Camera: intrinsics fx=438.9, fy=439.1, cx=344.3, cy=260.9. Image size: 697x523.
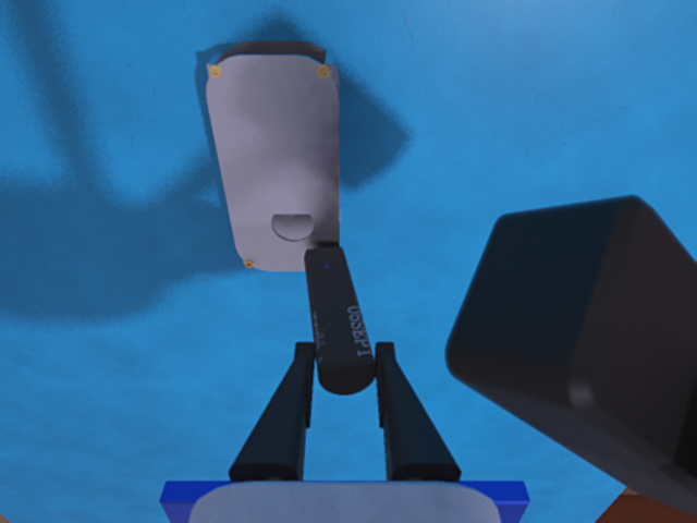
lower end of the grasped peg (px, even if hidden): x=324, y=256
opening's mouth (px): x=292, y=224
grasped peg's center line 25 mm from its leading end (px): x=330, y=285
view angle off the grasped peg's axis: 31 degrees
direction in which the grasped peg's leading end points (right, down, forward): [-0.14, -0.52, 0.85]
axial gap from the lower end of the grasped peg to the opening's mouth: 5.8 mm
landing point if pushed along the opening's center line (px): x=324, y=249
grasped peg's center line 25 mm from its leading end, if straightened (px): x=322, y=291

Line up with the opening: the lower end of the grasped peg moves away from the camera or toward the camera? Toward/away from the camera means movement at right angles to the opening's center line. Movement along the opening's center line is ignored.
toward

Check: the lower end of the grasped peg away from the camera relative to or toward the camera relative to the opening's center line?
away

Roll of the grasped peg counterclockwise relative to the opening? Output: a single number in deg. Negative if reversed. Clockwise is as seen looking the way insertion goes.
0

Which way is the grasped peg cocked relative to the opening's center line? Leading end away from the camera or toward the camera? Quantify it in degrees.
9 degrees away

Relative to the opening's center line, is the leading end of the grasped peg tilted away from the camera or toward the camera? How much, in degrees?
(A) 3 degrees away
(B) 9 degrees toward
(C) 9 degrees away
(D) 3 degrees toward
C

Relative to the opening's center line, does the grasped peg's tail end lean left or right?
right

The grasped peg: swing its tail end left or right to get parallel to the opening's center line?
left
